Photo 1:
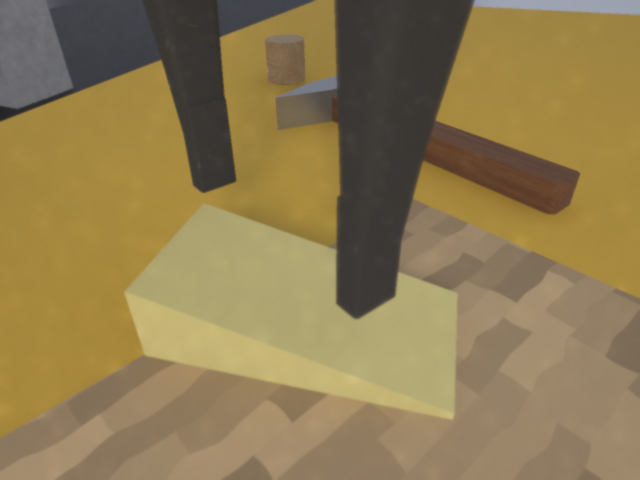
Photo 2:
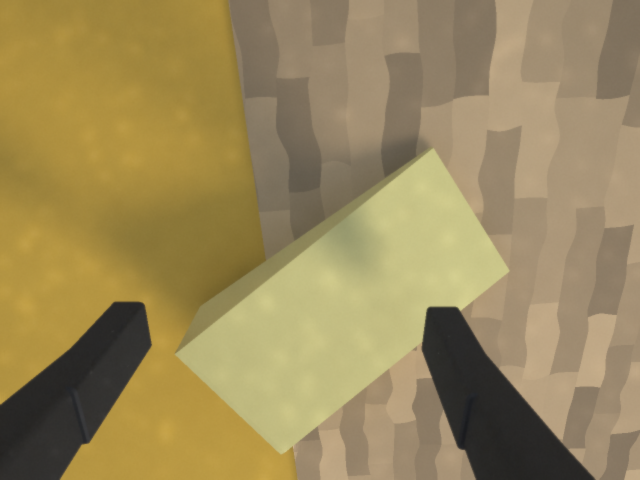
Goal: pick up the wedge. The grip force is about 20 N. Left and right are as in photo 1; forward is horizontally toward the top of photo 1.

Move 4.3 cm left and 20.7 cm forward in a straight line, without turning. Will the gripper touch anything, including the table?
No.
